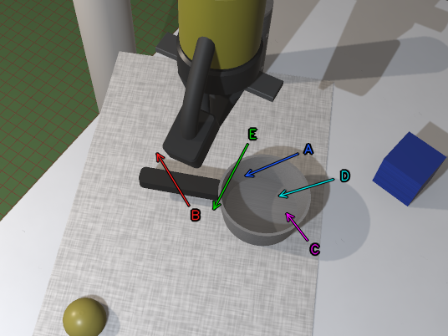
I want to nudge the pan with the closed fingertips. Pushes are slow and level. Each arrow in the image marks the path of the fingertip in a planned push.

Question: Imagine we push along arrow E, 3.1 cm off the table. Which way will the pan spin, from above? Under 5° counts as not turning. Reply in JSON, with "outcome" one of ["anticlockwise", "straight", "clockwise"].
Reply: {"outcome": "anticlockwise"}
